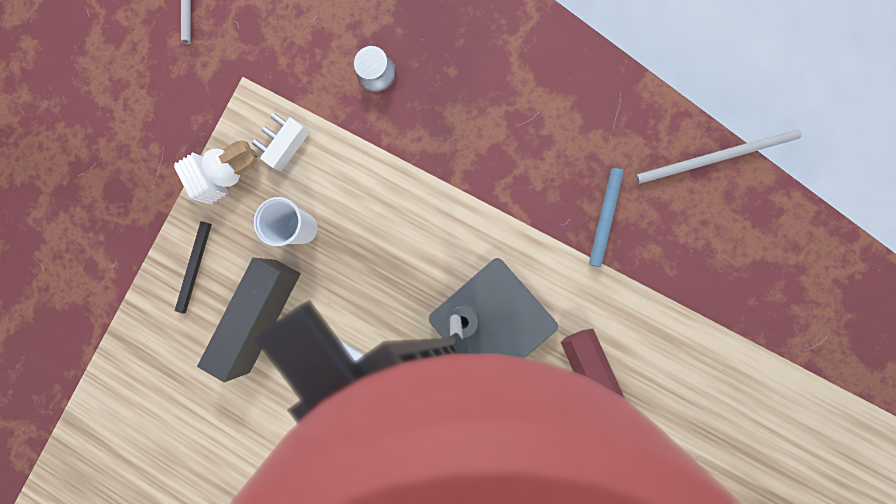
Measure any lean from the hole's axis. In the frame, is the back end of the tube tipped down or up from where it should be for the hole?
down
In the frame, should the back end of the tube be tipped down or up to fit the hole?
up
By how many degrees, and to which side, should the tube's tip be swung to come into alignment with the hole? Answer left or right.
6 degrees, right
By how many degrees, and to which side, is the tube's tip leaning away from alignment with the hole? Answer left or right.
6 degrees, left
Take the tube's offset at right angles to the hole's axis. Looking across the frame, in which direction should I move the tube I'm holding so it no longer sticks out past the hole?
To the right.
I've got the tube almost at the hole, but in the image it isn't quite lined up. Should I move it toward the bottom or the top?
bottom
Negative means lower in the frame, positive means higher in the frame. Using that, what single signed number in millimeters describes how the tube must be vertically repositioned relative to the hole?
-1.7 mm
